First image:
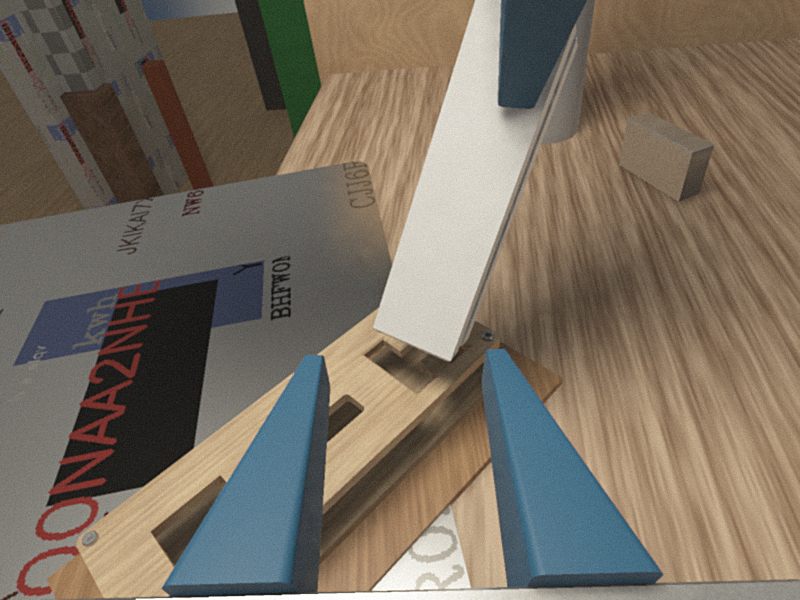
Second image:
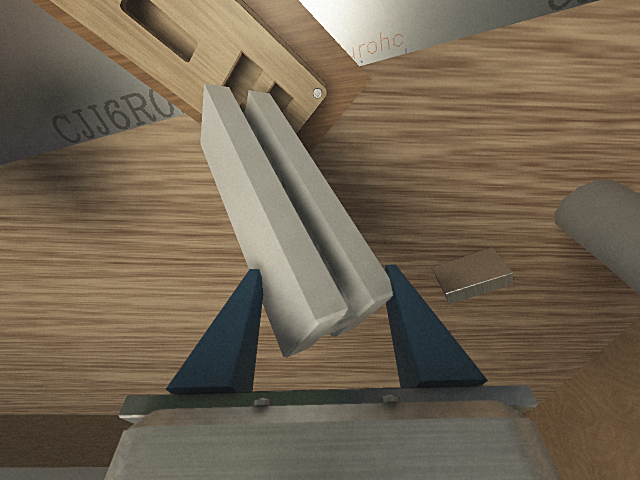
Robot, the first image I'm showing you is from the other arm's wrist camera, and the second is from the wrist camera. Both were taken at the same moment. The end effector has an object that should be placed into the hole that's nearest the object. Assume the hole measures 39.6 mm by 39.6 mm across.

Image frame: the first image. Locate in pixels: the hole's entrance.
(415, 349)
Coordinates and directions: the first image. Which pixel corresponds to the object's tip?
(422, 335)
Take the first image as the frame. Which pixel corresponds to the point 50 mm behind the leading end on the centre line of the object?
(455, 238)
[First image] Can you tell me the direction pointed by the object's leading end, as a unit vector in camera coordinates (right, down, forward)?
[-0.29, 0.91, 0.30]
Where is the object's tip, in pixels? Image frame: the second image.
(233, 117)
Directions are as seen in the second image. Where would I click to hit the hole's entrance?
(252, 102)
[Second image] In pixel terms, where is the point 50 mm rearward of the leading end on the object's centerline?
(260, 170)
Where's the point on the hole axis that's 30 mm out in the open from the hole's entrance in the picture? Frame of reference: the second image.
(242, 112)
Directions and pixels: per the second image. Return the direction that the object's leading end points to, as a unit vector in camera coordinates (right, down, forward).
[-0.44, -0.78, 0.44]
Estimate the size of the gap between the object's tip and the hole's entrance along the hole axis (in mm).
20 mm
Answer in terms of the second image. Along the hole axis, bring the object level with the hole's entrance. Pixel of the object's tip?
(240, 110)
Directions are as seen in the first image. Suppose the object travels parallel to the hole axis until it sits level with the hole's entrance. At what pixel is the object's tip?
(425, 362)
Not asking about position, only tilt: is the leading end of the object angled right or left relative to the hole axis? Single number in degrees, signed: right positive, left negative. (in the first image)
-25
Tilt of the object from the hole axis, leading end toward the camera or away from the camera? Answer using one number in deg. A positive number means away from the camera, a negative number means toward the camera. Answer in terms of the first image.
-24
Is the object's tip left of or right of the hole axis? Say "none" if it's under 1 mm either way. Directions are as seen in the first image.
right
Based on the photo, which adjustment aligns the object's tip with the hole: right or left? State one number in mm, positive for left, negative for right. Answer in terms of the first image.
+4
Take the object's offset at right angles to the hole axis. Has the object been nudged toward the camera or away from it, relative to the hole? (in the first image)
Toward it
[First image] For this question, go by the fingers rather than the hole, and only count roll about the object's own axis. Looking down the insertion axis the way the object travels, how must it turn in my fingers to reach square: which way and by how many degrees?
Counterclockwise, 25 degrees
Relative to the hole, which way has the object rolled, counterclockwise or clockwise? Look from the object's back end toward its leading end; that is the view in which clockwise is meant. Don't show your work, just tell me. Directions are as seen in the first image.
counterclockwise
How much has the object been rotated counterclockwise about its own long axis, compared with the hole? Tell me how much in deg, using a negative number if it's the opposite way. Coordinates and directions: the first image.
+22
